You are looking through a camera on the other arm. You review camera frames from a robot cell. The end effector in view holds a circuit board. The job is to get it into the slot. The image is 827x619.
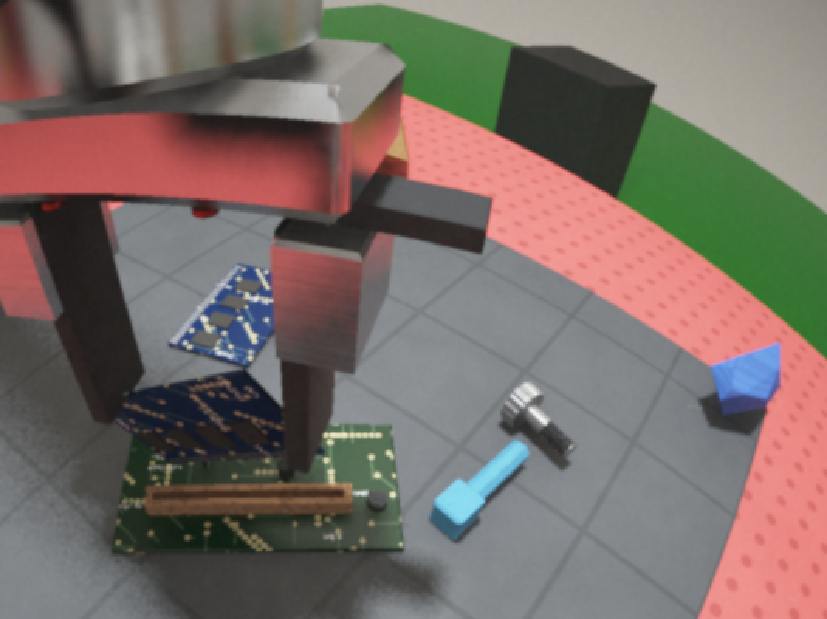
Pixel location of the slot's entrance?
(246, 493)
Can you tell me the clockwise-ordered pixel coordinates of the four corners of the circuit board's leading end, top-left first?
(175, 460), (322, 451), (320, 456), (174, 463)
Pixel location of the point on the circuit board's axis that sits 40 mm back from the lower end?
(158, 389)
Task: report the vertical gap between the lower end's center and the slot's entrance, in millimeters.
16.2 mm
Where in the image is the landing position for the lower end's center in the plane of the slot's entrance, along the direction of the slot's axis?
(244, 484)
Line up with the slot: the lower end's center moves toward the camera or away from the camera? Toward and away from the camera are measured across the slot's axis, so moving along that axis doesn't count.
toward
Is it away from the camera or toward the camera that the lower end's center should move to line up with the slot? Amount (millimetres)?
toward, 3.8 mm
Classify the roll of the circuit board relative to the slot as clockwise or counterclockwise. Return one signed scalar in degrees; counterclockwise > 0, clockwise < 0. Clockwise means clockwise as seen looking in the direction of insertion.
-18
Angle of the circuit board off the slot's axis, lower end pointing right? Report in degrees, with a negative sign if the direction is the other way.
+30
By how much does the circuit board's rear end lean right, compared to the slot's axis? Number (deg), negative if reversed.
-30
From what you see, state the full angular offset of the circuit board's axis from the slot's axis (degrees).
31 degrees
